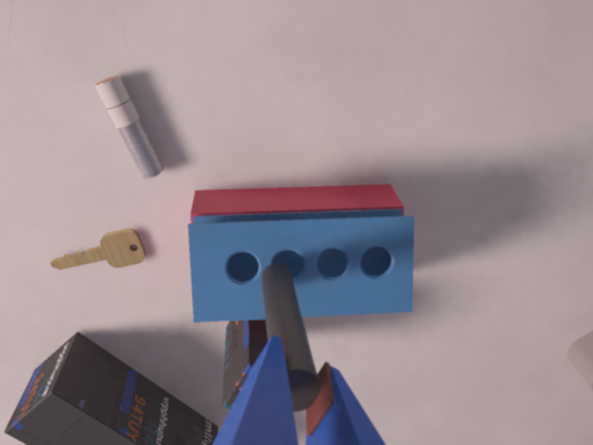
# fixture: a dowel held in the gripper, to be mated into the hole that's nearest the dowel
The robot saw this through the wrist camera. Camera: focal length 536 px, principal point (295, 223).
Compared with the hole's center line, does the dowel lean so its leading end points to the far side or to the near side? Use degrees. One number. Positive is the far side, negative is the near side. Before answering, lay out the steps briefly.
If it were straight, the dowel would be seen about 16° from end-on
It's seen about 20° from end-on
Its rear end leans 20 - 16 = 4° to the far side, so its leading end points to the near side
Final answer: -4
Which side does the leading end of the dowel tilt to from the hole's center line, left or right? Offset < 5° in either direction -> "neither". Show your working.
Leading end at (276, 277)
50 mm back along its center line: (286, 333)
If it were straight, that would be at (283, 322)
The difference has a component of 1.0 px right
At about 3.24 px/mm, that's 1.0 / 3.24 = 0.3 mm
Its rear end leans asin(0.3 / 50) = 0° that way
Final answer: neither
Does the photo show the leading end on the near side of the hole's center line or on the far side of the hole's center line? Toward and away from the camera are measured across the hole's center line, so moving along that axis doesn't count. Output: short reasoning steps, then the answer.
Leading end at (276, 277), hole at (288, 265)
Gap along the axis ≈ 2.5 mm
Pushed straight in, it lands at (276, 275)
Its miss has a component of 7.1 px to the far side
Scale that way ≈ 2.39 px/mm
Offset = 7.1 / 2.39 = 3.0 mm
Final answer: Far side
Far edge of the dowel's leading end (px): (279, 291)
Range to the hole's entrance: 21.7 cm
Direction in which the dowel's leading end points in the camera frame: [-0.10, -0.25, 0.96]
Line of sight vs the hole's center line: 15°
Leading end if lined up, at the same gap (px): (288, 267)
